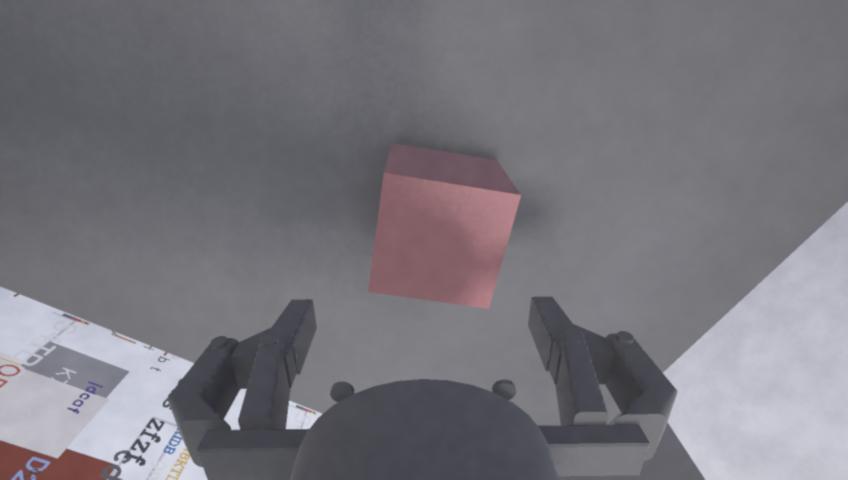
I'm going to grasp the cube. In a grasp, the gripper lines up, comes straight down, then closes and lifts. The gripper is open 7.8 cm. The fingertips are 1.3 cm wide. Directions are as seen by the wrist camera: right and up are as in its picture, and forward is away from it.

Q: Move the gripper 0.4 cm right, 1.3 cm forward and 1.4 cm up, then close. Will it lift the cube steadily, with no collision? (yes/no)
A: no

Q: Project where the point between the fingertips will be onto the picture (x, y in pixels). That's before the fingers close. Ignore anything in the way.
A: [433, 270]
